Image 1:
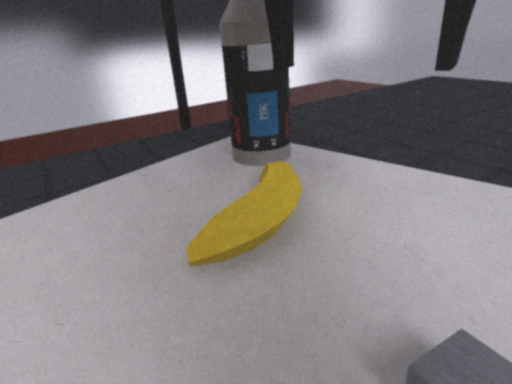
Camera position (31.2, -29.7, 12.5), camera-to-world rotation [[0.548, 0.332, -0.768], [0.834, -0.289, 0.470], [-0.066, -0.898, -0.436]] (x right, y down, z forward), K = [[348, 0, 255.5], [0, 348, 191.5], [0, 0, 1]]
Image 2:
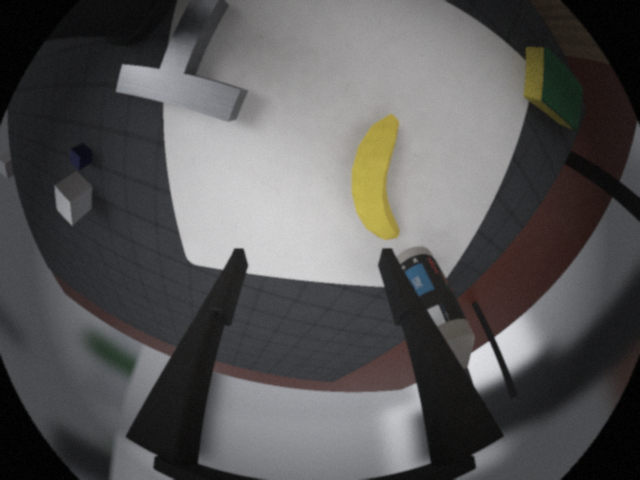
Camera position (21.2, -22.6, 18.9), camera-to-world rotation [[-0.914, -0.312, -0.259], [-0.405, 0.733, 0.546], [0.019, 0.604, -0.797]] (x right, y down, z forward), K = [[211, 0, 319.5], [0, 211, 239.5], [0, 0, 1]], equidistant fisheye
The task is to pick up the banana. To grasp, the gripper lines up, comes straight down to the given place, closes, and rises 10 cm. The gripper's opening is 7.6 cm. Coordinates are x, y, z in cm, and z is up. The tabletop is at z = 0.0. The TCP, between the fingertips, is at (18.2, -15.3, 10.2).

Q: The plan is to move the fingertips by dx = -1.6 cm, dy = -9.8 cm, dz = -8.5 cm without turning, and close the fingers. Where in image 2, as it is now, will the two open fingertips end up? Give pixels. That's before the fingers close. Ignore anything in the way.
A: (334, 96) and (425, 108)

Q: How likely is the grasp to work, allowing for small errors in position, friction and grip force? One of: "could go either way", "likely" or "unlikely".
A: unlikely

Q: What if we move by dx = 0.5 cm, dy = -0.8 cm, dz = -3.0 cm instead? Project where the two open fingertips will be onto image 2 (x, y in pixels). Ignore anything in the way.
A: (253, 216) and (369, 216)

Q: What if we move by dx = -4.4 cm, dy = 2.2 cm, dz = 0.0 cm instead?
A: (304, 298) and (410, 294)
